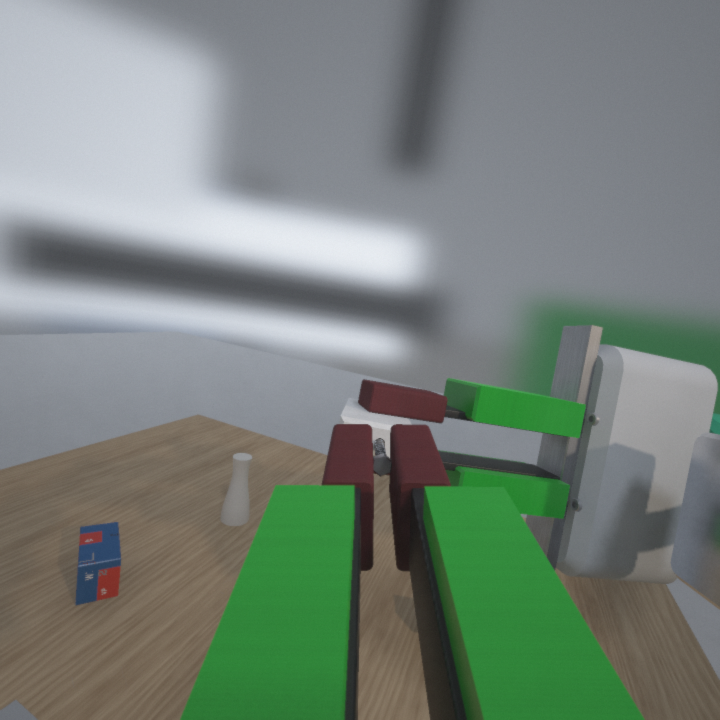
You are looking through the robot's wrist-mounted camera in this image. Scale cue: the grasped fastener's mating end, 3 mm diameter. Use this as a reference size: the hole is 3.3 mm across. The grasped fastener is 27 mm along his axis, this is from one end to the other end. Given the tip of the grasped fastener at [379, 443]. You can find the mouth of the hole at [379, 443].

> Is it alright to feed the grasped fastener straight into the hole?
Yes. It's lined up and straight, so push it straight in.
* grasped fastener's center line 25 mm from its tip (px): [381, 464]
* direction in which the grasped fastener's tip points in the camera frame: [0.02, 0.00, 1.00]
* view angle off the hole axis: 12.2 deg
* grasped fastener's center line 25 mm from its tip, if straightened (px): [382, 465]
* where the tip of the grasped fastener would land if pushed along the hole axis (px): [379, 443]
